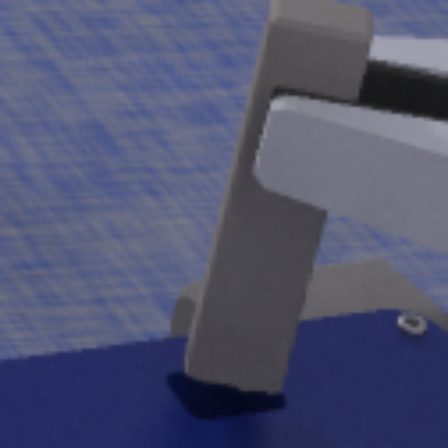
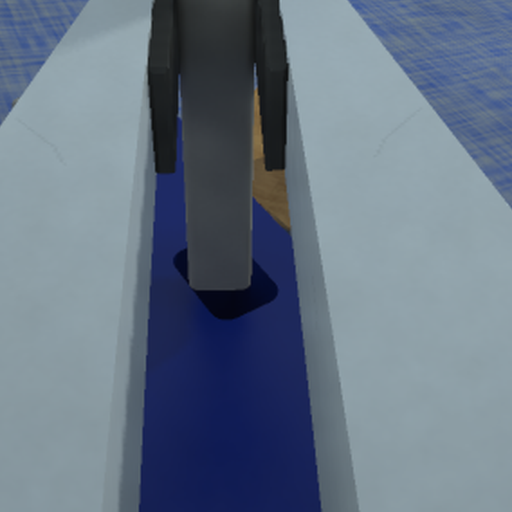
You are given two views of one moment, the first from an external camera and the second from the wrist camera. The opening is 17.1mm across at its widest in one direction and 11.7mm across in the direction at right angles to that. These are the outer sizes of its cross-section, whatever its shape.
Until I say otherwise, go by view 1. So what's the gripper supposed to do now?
Roll the grasped piece 30° anticlockwise, as seen from its tail end. Then push it straight in.
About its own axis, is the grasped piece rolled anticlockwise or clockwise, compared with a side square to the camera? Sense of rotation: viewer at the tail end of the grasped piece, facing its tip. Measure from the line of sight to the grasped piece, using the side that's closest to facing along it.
Anticlockwise
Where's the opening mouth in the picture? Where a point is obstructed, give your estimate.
(226, 390)
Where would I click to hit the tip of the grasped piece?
(232, 372)
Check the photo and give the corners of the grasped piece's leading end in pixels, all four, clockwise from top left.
(191, 350), (275, 366), (274, 394), (189, 378)
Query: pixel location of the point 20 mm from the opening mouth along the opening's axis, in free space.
(255, 284)
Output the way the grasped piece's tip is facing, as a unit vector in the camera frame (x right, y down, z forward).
[-0.14, 0.84, 0.52]
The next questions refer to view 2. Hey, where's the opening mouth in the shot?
(224, 275)
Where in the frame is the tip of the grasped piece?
(219, 259)
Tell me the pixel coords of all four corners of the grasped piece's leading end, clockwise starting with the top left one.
(195, 231), (241, 230), (244, 288), (195, 289)
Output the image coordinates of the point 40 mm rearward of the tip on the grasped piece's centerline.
(216, 46)
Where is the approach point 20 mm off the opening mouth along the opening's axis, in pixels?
(222, 185)
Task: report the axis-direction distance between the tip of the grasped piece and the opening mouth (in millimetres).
4.1 mm
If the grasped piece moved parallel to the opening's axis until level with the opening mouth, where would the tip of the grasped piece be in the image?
(219, 276)
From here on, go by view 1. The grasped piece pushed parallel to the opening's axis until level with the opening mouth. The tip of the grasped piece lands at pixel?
(226, 393)
